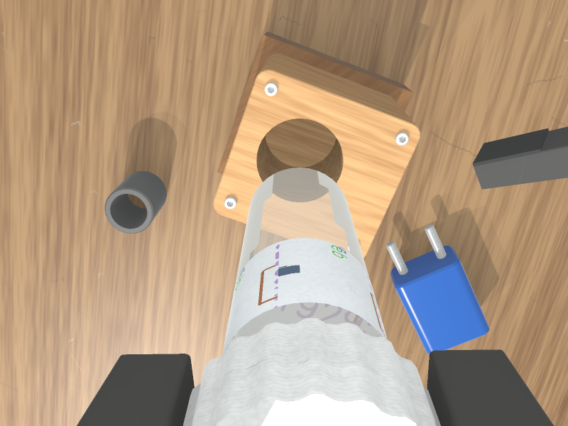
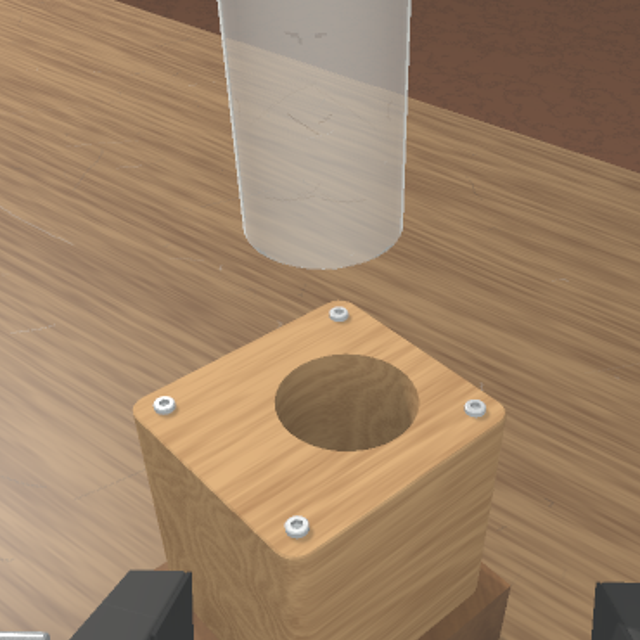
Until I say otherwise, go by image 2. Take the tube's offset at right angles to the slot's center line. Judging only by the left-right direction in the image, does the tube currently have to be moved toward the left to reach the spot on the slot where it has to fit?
No
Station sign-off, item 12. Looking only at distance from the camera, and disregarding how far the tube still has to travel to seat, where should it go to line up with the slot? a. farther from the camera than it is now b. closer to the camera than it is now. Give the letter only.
b
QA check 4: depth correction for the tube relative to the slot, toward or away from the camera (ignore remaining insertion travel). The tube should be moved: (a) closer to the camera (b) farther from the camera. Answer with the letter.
a
